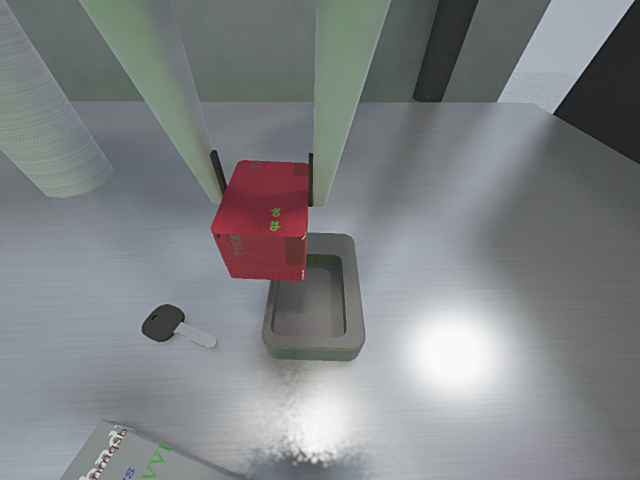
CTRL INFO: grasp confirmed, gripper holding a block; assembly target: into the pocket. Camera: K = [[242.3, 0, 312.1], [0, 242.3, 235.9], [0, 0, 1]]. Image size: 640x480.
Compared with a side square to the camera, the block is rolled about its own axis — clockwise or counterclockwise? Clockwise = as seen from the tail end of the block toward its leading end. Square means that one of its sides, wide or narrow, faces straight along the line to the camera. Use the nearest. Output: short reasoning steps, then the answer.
Across its leading end, its midline runs from (239, 237) to (307, 240)
Square to the camera, that would run from (238, 244) to (306, 234)
So it's rolled about 13° clockwise
=> clockwise

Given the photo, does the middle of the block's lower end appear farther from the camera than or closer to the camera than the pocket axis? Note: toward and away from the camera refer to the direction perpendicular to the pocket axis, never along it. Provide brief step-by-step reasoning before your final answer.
Leading end at (273, 239), pocket at (310, 290)
Gap along the axis ≈ 33.9 mm
Pushed straight in, it lands at (278, 270)
Its miss has a component of 22.1 px farther from the camera
Scale that way ≈ 1.25 px/mm
Offset = 22.1 / 1.25 = 17.7 mm
=> farther
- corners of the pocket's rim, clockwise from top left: (281, 253), (341, 254), (347, 337), (269, 335)
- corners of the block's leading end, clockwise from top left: (248, 206), (308, 209), (304, 281), (227, 278)
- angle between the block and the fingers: 1 deg
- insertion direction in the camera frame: [-0.02, 0.67, 0.74]
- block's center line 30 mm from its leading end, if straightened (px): (267, 200)
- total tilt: 1 deg
